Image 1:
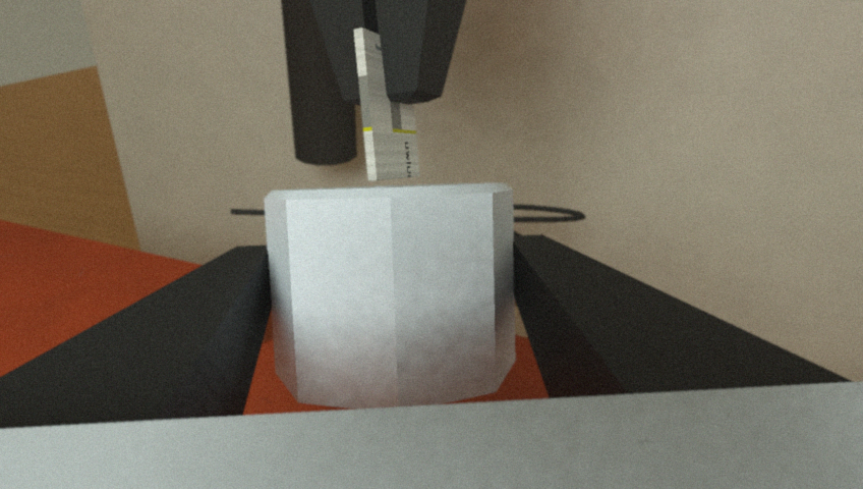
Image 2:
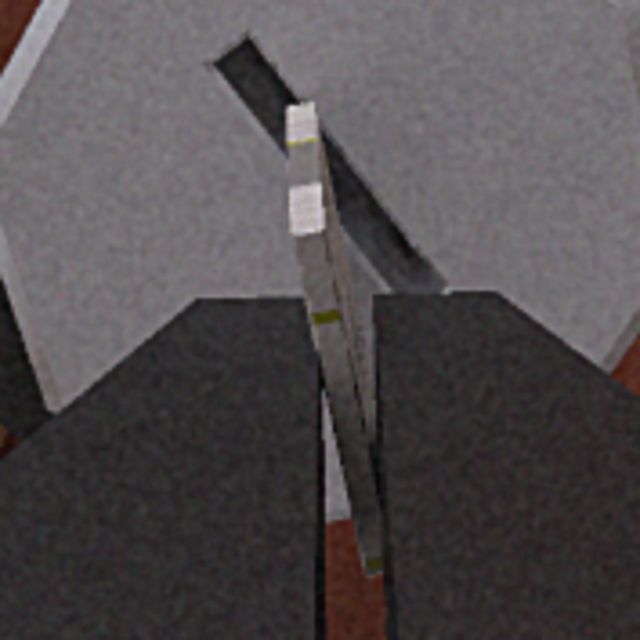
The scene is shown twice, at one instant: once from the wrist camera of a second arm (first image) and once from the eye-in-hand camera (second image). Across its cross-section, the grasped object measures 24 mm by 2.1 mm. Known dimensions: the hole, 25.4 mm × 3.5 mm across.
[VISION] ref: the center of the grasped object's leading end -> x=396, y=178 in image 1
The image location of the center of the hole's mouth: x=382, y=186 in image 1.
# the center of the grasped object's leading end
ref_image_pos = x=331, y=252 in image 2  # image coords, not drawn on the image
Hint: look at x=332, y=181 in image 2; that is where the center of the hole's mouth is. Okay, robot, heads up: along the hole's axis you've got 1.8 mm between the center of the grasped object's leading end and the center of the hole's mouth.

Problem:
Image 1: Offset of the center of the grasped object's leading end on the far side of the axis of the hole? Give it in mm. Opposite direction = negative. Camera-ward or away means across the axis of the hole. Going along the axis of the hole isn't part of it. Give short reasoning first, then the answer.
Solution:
Image 1: leading end at x=396, y=178, hole at x=382, y=186
Image 2: leading end at x=331, y=252, hole at x=332, y=181
Let g be the gap along the axis, d the offset away from image 1's camera, and s the offset to the right in image 1
s ≈ 3.1 mm
In image 1 it looks 1.8 mm out along the axis: 1.0 g + 0.01 d = 1.8
In image 2 it looks 5.5 mm out along the axis: 0.31 g + 0.74 d + 0.6 s = 5.5
Solving: g = 1.8 mm, d = 4.2 mm
So: 4.2
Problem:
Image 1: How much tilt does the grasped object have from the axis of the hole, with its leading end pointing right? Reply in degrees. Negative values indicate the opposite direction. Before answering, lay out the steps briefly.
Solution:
Leading end at x=396, y=178
10 mm back along its center line: x=392, y=135
If it were straight, that would be at x=394, y=135
The difference has a component of 2.2 px left
At about 4.27 px/mm, that's 2.2 / 4.27 = 0.5 mm
Its back end leans asin(0.5 / 10) = 3° that way, so its leading end points right
So: 3
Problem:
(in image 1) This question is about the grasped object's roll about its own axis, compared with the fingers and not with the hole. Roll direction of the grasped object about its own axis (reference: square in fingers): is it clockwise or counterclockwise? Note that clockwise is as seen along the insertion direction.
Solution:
Counterclockwise
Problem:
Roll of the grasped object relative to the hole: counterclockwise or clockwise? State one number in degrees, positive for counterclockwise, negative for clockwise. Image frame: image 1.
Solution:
-26
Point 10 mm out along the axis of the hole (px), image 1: x=381, y=142
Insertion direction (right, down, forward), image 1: [0.03, 0.99, 0.12]
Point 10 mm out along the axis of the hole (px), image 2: x=330, y=224
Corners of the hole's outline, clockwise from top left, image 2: x=211, y=65, x=248, y=38, x=446, y=291, x=411, y=316
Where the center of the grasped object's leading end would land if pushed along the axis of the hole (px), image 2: x=332, y=244
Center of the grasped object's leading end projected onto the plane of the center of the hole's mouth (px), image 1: x=396, y=186
